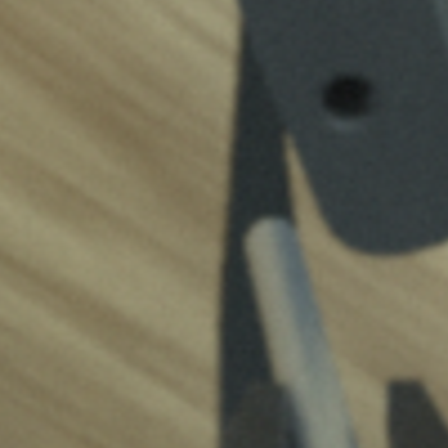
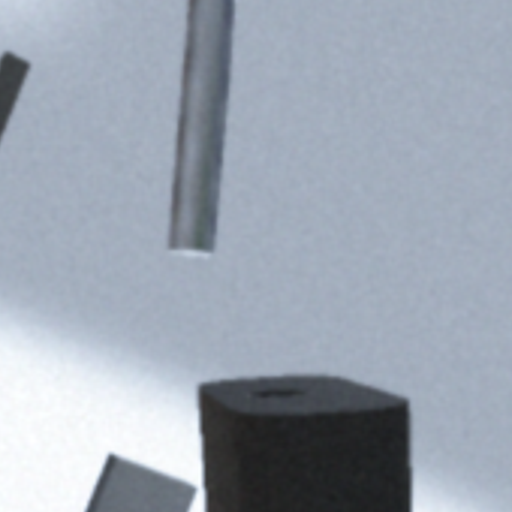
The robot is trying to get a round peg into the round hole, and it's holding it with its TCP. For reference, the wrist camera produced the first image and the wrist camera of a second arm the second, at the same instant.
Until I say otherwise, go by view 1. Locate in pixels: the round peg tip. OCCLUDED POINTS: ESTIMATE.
(272, 242)

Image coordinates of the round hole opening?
(348, 101)

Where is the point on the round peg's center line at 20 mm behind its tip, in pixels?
(296, 332)

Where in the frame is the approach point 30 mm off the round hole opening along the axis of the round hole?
(356, 247)

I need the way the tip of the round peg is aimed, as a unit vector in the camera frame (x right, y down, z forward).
[-0.11, -0.43, 0.90]

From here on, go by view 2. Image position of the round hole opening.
(276, 393)

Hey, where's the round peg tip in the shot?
(190, 253)

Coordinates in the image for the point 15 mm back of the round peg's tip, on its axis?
(201, 124)

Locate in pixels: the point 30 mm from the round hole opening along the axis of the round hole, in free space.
(264, 148)

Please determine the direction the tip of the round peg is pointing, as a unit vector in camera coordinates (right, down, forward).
[-0.09, 0.99, 0.05]

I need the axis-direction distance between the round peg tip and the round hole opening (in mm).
17.7

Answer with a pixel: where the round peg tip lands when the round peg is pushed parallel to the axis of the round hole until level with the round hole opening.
(198, 402)

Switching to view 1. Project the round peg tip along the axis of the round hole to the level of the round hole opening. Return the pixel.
(274, 158)

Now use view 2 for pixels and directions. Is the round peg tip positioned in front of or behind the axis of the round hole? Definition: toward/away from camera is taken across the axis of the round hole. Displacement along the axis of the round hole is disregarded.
in front

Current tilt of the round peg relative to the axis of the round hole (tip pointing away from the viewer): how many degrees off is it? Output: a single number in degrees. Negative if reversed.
-6

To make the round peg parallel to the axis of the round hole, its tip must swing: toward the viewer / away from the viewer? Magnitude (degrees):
6° away

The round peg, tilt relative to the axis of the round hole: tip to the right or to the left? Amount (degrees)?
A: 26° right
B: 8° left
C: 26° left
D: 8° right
B

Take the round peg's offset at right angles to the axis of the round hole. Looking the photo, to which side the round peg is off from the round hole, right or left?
Left

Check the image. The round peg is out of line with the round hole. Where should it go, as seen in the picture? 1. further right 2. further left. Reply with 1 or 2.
1

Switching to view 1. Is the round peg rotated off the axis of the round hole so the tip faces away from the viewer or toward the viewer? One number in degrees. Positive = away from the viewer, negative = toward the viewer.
7

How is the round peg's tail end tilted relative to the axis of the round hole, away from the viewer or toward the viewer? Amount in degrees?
7° toward
